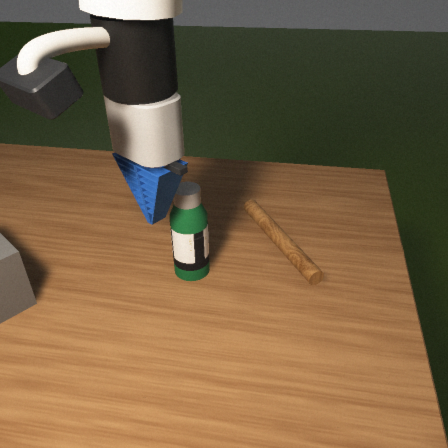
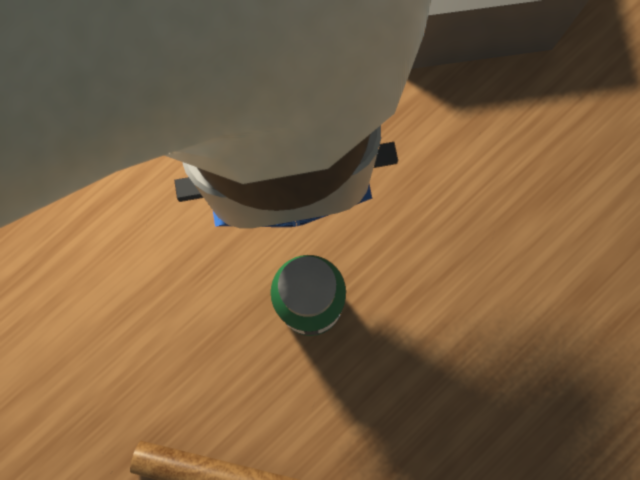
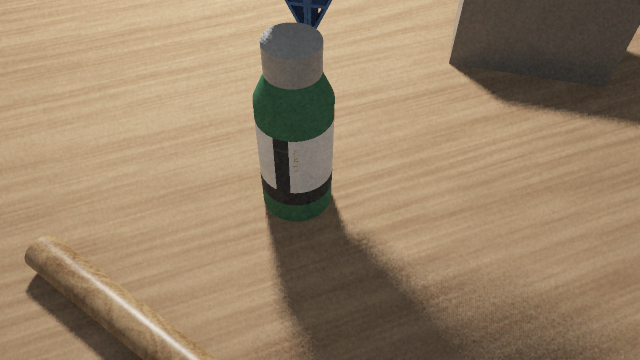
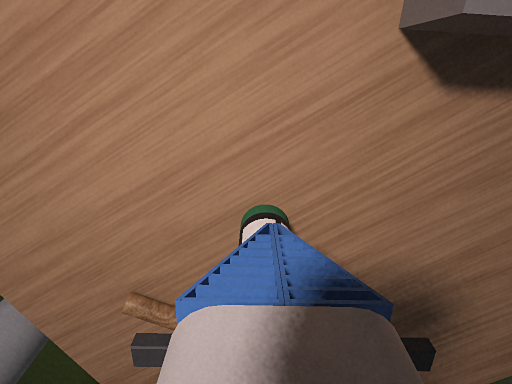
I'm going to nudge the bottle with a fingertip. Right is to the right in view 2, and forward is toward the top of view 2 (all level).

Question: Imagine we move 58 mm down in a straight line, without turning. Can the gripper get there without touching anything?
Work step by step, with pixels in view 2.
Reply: Path of the gripper's tip: (293, 210) to (297, 232)
Height above the table: 90 mm to 33 mm
Nothing is in the way.
Answer: Yes.
